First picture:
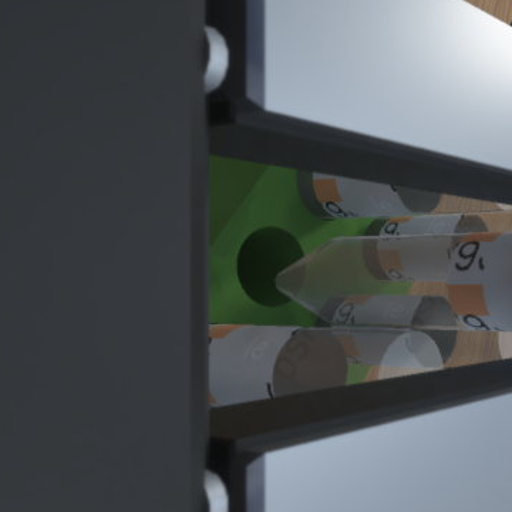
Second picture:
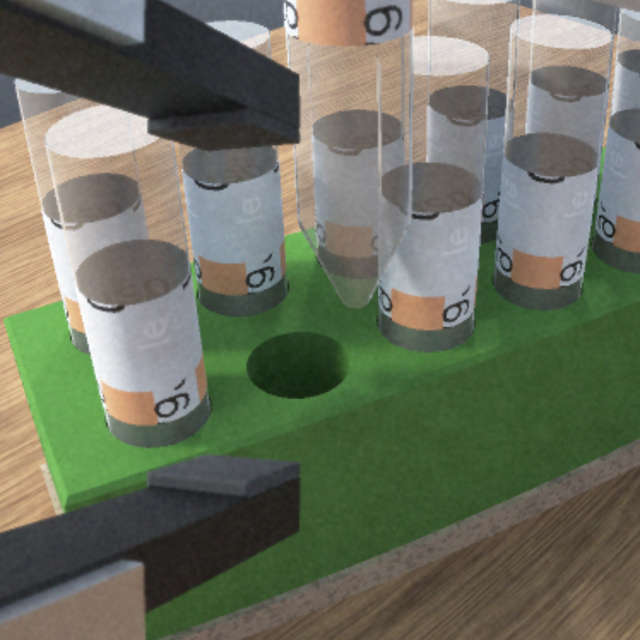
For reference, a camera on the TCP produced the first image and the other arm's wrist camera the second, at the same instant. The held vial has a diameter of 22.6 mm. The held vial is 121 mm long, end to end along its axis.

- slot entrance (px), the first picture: [273, 266]
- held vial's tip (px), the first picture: [284, 281]
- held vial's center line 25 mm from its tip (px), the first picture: [358, 281]
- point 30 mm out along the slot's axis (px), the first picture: [353, 265]
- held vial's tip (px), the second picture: [355, 300]
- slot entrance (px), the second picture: [298, 363]
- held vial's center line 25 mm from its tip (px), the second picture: [353, 196]
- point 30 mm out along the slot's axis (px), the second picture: [291, 251]
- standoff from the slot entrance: 19 mm
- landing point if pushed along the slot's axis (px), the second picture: [356, 367]
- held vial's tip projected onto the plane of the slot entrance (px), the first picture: [234, 281]
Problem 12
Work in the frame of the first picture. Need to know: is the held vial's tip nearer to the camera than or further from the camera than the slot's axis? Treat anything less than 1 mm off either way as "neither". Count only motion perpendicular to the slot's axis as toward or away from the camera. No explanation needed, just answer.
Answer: nearer
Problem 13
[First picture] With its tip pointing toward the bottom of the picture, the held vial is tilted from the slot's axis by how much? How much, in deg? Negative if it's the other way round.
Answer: 0
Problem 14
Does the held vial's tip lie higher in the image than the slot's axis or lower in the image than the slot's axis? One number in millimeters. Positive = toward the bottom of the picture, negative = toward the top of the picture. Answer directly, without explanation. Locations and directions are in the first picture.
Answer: 4
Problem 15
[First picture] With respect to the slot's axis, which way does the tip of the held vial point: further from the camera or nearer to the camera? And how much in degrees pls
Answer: 0 degrees
